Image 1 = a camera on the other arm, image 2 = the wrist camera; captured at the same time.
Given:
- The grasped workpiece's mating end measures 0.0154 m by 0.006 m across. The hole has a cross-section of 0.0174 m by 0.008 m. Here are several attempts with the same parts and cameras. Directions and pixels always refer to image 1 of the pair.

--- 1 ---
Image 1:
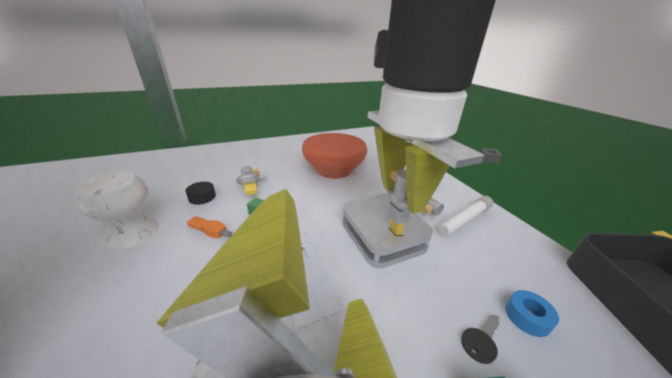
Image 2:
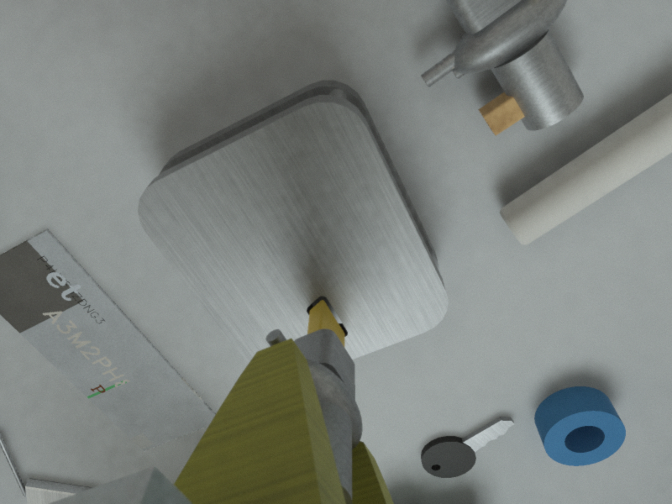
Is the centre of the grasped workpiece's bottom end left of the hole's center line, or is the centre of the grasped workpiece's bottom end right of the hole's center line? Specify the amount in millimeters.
0.0 mm
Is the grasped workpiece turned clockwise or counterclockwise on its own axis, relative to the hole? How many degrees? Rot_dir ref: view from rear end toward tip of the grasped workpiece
0 degrees

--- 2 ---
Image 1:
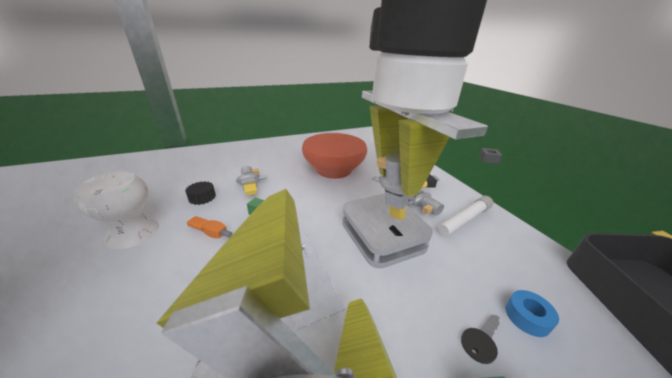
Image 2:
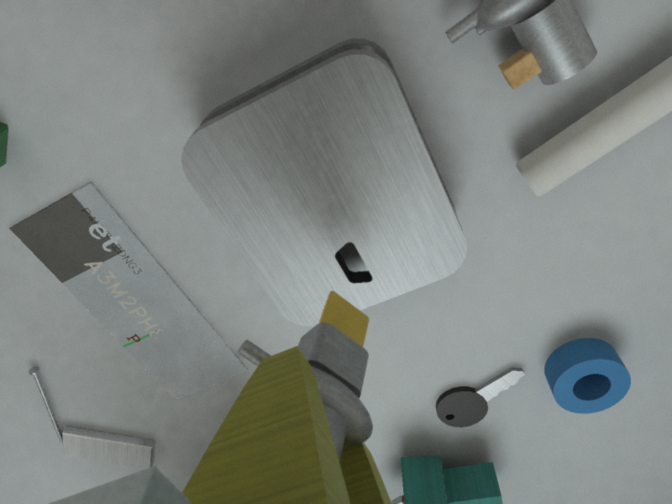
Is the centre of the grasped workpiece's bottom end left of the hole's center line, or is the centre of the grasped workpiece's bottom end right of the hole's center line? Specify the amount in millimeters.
Left, 1.3 mm
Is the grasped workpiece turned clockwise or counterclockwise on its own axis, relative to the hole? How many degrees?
Counterclockwise, 24 degrees

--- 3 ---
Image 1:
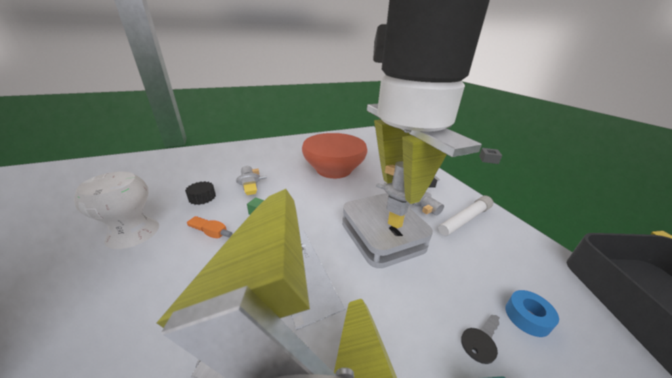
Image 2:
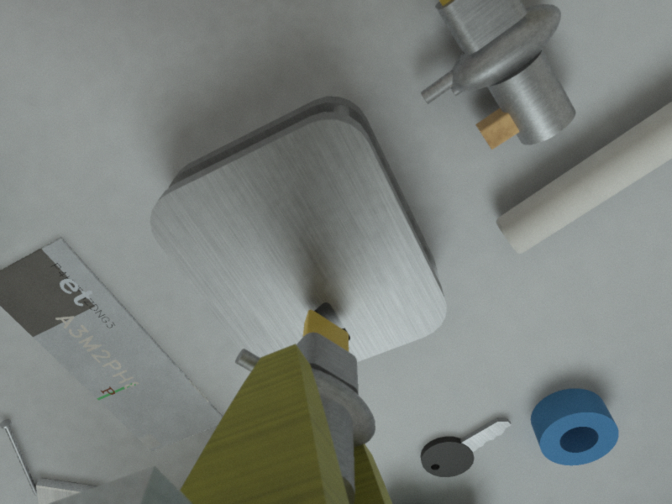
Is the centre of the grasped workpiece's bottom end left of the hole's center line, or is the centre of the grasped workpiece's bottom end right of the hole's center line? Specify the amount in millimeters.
Left, 2.3 mm
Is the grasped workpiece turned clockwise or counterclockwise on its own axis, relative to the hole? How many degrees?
Counterclockwise, 26 degrees
